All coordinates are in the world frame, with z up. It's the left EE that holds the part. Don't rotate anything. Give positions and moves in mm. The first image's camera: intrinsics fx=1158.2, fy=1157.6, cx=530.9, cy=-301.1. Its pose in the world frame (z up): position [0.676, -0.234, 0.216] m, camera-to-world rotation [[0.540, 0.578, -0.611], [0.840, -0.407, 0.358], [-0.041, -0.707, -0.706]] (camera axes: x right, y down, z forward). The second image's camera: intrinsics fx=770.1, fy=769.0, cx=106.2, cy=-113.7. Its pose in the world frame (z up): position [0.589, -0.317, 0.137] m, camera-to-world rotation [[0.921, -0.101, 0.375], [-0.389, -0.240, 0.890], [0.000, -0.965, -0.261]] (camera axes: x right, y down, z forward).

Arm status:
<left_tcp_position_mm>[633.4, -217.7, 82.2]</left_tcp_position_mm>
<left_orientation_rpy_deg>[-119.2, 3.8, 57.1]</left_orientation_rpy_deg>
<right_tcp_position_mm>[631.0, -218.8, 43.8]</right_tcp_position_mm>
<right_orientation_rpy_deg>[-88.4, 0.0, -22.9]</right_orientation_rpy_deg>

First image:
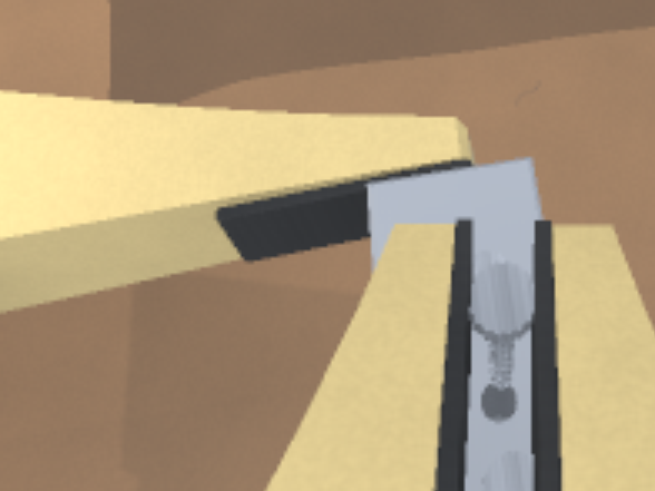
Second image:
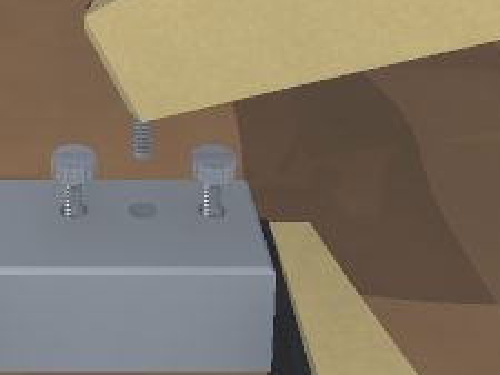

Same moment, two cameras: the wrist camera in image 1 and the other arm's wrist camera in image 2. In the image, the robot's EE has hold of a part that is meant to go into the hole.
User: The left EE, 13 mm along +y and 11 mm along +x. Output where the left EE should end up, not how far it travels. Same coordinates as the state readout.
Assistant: [644.4, -204.7, 82.2]
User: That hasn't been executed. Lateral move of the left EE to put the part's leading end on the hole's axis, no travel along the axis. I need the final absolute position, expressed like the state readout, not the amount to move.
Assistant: [633.5, -218.0, 82.2]
